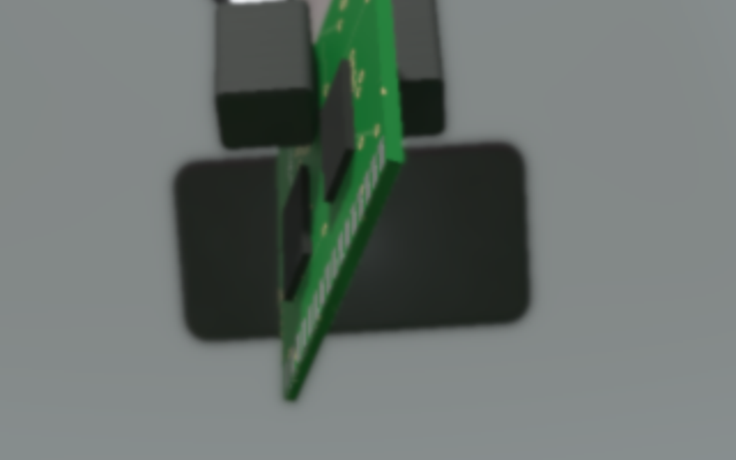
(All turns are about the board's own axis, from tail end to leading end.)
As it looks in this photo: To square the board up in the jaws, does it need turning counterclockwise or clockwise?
Counterclockwise
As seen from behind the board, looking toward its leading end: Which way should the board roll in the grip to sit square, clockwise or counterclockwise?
Clockwise
